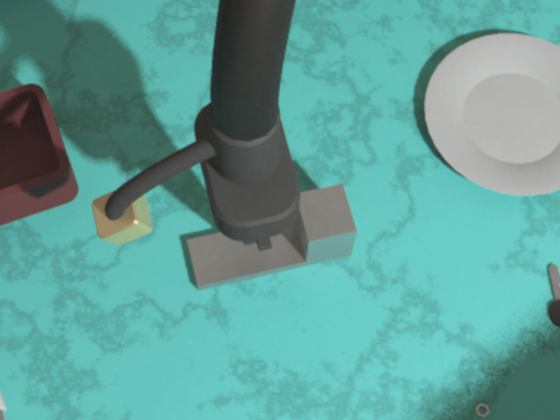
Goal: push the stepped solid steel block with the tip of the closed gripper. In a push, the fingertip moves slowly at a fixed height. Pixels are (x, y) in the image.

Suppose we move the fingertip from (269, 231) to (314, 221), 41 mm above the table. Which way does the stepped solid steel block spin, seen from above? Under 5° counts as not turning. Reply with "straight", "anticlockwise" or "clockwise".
straight
